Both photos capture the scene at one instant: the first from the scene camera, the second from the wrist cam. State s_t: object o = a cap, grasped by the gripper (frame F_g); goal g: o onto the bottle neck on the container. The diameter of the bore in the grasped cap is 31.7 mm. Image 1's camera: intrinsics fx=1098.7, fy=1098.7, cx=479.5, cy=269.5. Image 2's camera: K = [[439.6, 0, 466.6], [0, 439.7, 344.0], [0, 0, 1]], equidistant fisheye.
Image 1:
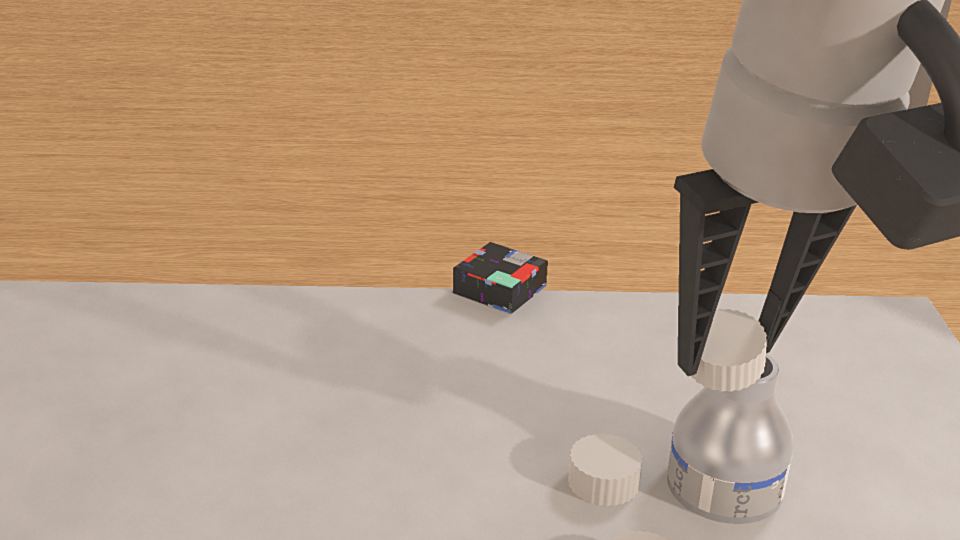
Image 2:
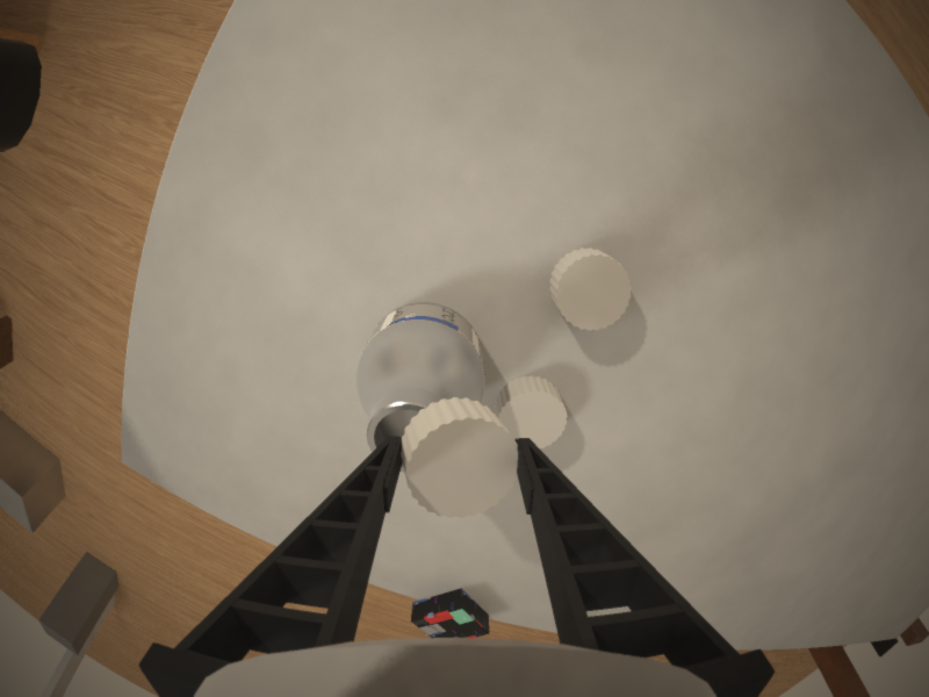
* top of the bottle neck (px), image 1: (745, 363)
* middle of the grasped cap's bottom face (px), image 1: (724, 362)
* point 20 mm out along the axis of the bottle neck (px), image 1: (751, 327)
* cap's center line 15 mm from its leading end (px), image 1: (725, 339)
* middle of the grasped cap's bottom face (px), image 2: (452, 446)
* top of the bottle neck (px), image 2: (409, 440)
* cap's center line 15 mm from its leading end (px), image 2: (463, 468)
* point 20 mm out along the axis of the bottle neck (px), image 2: (403, 476)
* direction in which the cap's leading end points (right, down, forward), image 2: [-0.25, -0.25, 0.94]
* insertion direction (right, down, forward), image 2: [-0.01, -0.38, 0.92]
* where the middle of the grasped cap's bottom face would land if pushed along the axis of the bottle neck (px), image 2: (453, 434)
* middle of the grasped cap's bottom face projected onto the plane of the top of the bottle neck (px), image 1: (722, 375)

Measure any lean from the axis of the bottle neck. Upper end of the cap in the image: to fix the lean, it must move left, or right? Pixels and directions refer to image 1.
right

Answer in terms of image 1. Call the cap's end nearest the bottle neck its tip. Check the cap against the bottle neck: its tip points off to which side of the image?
Right

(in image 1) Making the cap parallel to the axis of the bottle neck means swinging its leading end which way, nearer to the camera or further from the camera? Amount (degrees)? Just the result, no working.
nearer, 15°

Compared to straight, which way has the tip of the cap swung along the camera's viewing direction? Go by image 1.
Away from the camera

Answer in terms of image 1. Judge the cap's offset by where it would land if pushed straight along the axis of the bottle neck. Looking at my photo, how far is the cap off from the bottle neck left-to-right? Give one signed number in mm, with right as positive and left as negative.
-9 mm

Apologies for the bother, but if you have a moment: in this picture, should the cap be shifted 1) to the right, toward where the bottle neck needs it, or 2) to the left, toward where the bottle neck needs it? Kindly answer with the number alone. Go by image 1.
1

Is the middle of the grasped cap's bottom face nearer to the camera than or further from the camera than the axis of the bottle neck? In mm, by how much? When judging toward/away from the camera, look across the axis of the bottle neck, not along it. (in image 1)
nearer, 13 mm

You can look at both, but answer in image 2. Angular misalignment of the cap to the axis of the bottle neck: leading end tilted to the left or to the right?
left

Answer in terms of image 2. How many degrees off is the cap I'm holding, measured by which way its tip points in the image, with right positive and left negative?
-13°
